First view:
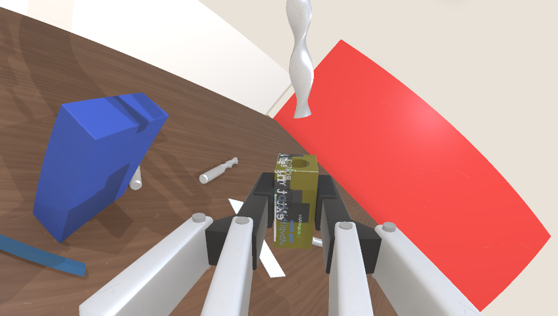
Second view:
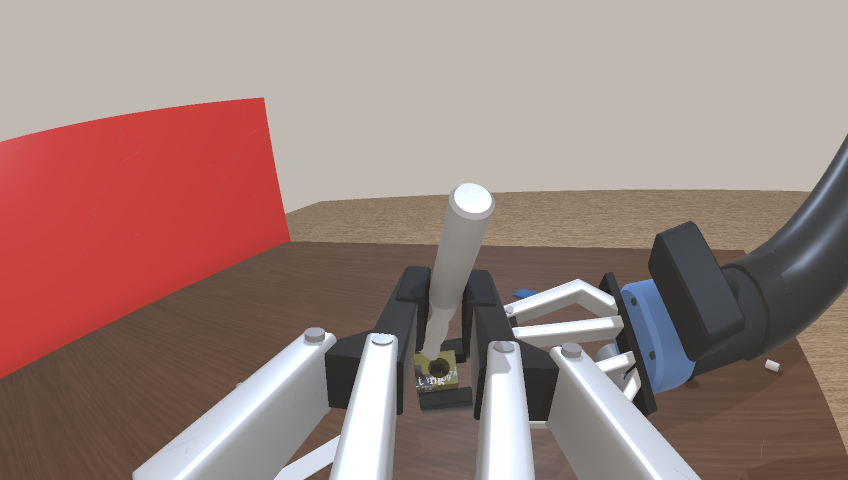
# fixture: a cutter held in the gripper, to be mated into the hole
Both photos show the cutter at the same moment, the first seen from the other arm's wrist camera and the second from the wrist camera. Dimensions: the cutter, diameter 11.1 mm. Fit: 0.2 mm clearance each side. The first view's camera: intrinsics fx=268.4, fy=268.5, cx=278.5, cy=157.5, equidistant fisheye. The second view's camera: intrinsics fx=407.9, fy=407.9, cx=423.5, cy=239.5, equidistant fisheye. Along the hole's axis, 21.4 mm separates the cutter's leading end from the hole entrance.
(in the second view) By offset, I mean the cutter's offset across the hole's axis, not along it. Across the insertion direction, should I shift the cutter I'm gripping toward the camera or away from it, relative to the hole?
I should shift it toward the camera.
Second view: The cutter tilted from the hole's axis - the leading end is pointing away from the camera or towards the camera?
away
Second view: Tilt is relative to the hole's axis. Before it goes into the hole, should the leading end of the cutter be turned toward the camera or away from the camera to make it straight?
toward
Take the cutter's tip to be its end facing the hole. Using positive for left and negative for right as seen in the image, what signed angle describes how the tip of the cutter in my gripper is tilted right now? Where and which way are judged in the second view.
6°
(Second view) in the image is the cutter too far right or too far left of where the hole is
too far left
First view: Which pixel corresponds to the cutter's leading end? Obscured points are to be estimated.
(302,115)
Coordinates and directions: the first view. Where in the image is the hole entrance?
(297,163)
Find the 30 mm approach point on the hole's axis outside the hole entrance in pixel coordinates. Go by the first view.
(299,98)
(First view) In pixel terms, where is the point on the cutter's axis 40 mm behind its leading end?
(299,28)
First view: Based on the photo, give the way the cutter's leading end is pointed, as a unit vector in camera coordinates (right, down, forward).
[0.05, 0.91, 0.42]
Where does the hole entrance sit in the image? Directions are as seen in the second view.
(439,367)
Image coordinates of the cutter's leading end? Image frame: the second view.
(427,352)
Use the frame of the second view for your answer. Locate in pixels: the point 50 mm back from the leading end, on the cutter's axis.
(439,312)
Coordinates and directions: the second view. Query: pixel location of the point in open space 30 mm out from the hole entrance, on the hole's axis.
(440,347)
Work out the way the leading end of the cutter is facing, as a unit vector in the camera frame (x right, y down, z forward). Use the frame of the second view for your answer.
[-0.08, 0.55, 0.83]
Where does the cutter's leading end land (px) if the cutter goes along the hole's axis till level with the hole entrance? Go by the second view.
(427,366)
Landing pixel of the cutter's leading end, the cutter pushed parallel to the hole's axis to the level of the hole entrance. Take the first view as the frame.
(300,159)
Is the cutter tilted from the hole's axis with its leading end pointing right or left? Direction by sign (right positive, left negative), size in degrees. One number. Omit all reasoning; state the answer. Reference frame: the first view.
+3
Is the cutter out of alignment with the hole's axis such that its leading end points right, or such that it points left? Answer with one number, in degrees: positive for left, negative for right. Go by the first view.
-3
